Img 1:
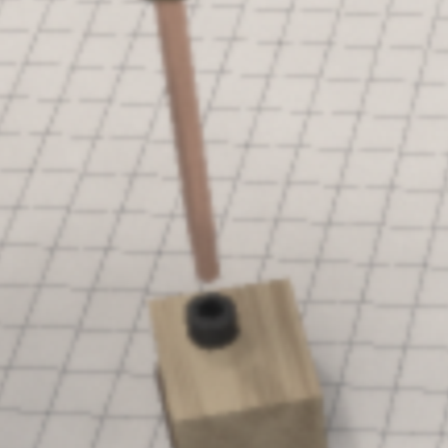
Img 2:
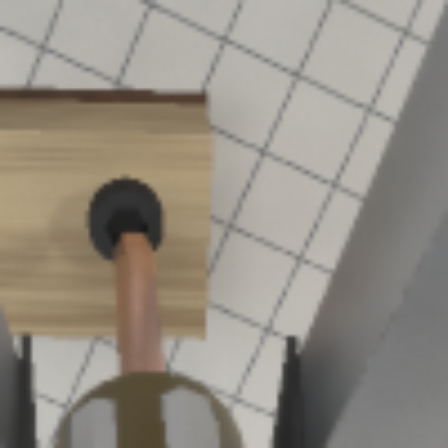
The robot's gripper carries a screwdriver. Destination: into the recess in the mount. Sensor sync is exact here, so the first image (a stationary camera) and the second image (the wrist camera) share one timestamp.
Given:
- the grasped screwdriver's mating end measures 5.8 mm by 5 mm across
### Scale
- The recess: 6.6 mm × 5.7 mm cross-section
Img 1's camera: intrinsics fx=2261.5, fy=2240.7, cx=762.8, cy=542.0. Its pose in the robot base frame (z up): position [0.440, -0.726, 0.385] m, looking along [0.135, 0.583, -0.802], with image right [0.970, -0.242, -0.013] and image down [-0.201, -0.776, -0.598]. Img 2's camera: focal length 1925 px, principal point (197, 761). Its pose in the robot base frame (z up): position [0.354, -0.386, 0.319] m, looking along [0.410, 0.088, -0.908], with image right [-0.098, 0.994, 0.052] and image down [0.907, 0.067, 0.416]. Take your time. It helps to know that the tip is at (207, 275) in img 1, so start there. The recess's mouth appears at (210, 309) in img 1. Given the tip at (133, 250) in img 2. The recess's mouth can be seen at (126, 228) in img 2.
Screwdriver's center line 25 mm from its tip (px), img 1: (195, 187)
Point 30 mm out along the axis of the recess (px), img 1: (195, 206)
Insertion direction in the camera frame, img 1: [-0.09, 0.62, 0.78]
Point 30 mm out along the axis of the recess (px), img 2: (130, 290)
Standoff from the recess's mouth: 9 mm
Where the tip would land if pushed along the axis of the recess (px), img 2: (132, 232)
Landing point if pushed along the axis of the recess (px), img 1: (212, 306)
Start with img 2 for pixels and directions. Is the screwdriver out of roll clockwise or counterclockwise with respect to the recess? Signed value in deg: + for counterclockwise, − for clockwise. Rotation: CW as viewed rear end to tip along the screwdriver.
1
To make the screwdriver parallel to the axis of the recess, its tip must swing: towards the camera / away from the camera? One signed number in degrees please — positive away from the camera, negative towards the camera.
0
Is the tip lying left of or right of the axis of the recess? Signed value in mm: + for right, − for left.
1
